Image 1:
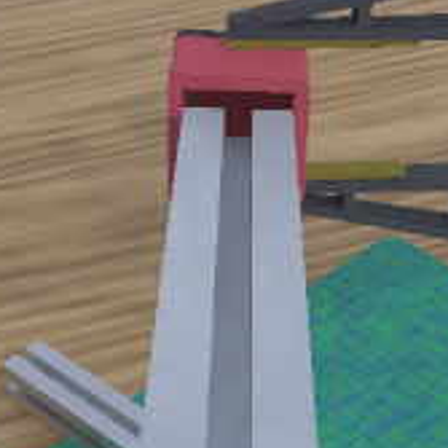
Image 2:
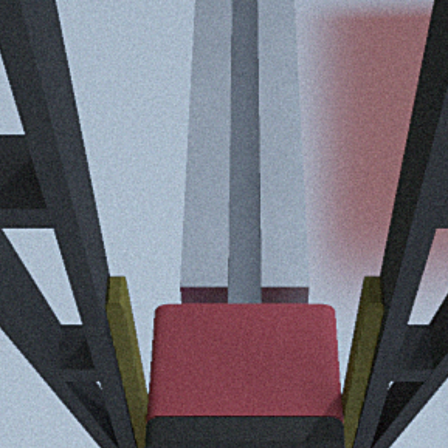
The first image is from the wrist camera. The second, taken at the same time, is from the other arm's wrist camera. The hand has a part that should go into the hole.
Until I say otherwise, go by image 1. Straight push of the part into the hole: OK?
Yes. It's lined up and straight, so guide it straight in.
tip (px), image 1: [236, 158]
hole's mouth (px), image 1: [237, 142]
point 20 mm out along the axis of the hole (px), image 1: [236, 188]
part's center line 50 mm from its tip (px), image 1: [232, 299]
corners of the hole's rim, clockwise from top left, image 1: [182, 89], [294, 92], [289, 192], [182, 189]
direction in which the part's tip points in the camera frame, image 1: [-0.01, -0.52, 0.85]
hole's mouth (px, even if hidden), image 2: [244, 367]
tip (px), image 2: [244, 333]
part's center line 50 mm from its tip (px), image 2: [244, 143]
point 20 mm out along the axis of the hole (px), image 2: [244, 279]
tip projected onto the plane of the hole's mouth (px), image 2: [244, 367]
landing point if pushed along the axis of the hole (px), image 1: [237, 142]
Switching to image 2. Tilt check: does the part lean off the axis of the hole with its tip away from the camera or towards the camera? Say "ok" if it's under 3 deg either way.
ok
